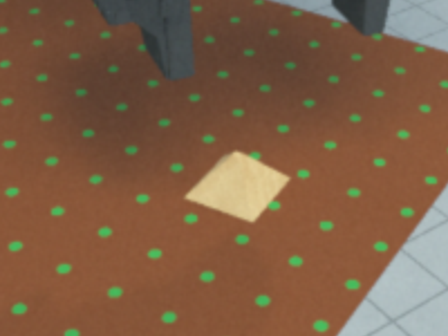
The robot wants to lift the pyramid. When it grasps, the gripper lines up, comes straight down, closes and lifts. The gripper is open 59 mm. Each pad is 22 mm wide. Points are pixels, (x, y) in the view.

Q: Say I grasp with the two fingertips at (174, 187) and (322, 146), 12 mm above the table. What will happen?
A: It slips out of the fingers as they lift.
